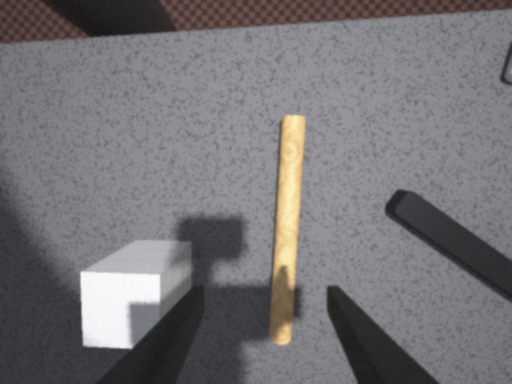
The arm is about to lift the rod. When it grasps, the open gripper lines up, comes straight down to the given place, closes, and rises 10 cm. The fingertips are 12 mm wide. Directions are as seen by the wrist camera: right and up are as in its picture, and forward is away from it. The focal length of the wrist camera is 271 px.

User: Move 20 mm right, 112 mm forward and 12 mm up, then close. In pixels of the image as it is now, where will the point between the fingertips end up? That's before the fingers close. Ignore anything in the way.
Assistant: [284, 231]

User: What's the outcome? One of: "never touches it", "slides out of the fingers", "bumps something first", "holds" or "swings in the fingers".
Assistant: holds

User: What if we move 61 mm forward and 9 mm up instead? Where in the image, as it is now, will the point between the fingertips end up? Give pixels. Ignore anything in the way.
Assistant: [262, 246]

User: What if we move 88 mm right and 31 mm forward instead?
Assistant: [428, 275]

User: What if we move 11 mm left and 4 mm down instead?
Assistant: [239, 308]
